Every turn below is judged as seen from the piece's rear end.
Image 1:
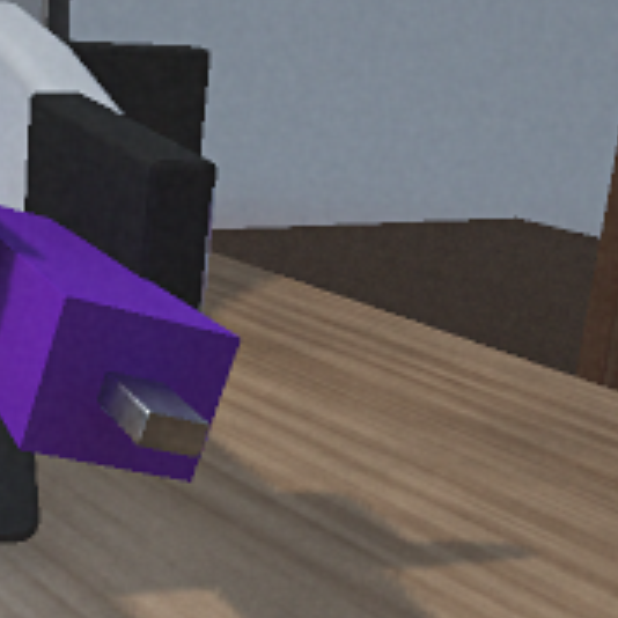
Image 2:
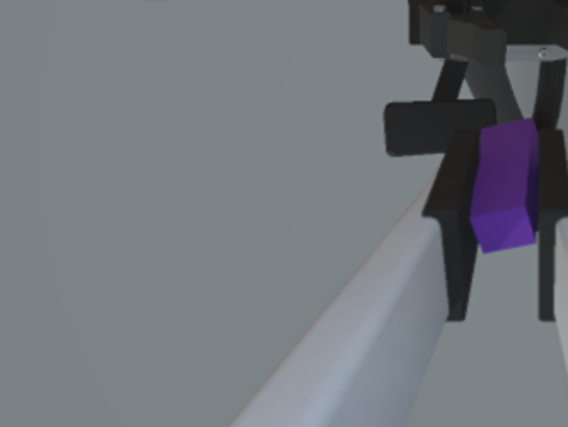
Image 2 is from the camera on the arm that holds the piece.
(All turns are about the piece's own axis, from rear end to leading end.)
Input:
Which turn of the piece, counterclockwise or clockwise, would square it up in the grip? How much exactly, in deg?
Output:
clockwise, 13.9 deg
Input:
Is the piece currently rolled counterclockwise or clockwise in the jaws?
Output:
counterclockwise
